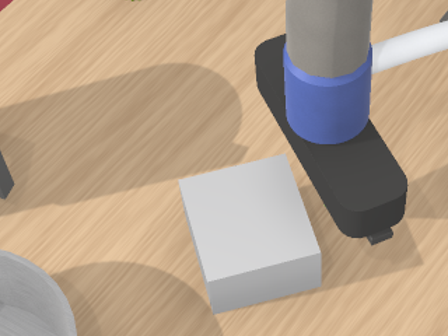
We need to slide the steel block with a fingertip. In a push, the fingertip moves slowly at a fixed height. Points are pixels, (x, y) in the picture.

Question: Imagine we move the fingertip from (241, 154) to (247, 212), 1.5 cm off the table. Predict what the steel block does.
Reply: It slides along with almost no turn.
